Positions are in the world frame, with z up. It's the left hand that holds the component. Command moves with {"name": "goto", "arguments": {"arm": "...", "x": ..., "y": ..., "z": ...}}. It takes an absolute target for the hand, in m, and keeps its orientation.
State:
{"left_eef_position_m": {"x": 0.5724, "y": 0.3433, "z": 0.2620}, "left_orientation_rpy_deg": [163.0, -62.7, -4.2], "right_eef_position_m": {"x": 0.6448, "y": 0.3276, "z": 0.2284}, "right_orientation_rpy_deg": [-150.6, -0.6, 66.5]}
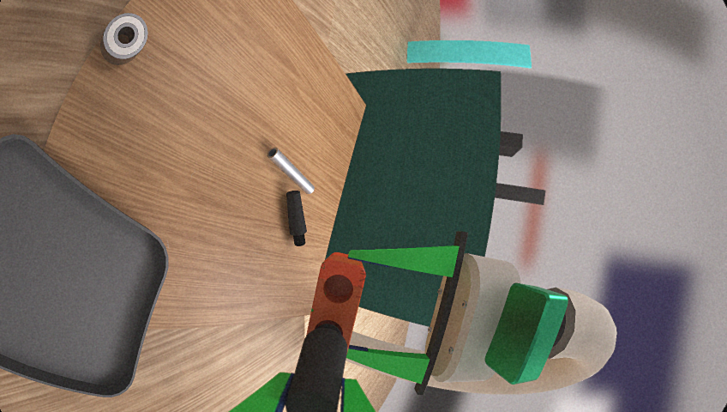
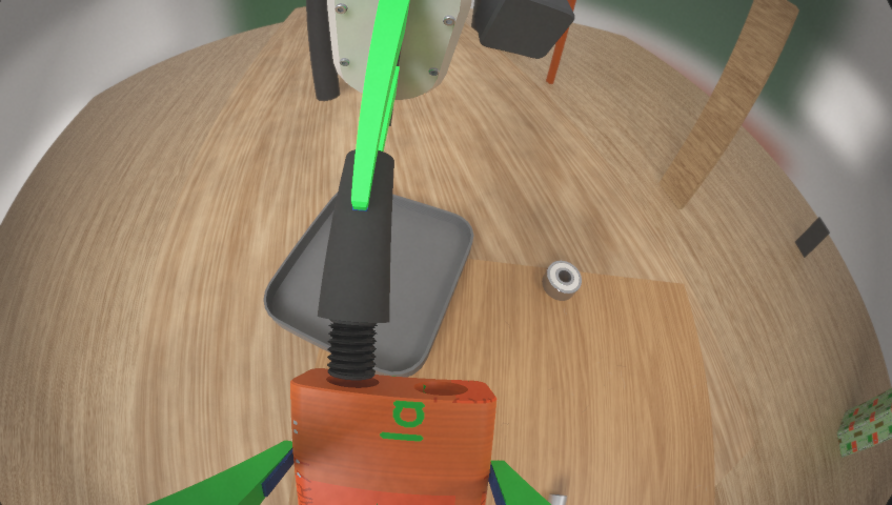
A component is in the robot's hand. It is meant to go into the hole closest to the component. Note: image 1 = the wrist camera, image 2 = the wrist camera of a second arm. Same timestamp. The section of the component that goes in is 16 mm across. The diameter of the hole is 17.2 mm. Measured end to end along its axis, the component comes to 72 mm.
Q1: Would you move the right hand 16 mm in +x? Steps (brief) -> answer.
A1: Now at {"x": 0.6448, "y": 0.3276, "z": 0.2284}
Move by {"x": 0.0160, "y": 0.0000, "z": 0.0000}
x: 0.6448 + 0.0160 = 0.6608
y: 0.3276 + 0.0000 = 0.3276
z: 0.2284 + 0.0000 = 0.2284
Final answer: {"name": "goto", "arguments": {"arm": "right", "x": 0.6608, "y": 0.3276, "z": 0.2284}}

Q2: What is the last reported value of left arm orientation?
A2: [163.0, -62.7, -4.2]
